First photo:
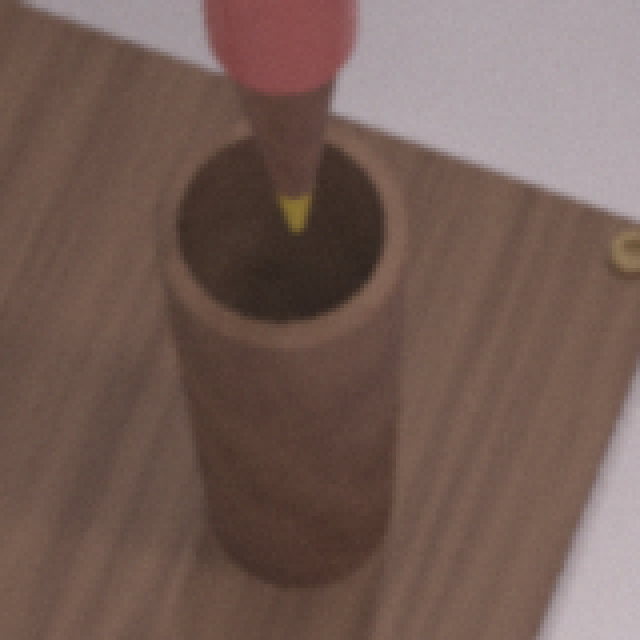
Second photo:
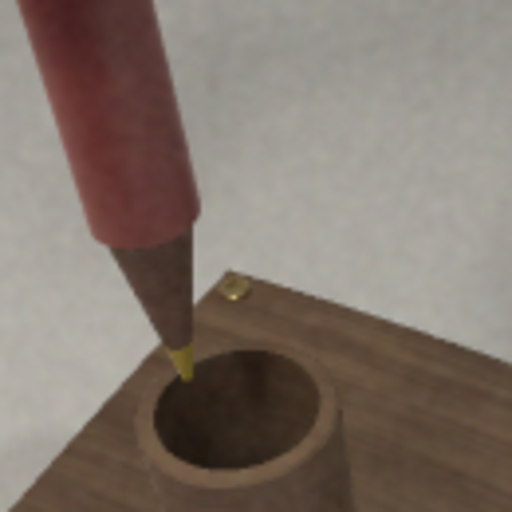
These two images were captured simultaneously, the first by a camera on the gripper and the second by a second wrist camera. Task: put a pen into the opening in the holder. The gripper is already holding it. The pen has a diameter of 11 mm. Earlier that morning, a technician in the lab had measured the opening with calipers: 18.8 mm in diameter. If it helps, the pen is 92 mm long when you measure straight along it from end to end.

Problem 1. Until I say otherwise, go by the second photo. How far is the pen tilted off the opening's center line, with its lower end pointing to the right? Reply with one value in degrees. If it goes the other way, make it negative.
-1
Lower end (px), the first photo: (296, 225)
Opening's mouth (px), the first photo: (281, 226)
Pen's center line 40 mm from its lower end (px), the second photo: (102, 59)
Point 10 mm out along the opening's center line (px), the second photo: (220, 343)
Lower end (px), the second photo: (187, 377)
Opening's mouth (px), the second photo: (236, 407)
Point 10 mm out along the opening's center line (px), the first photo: (276, 152)
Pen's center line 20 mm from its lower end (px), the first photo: (284, 50)
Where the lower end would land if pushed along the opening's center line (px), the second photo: (198, 415)
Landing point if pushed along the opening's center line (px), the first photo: (299, 267)
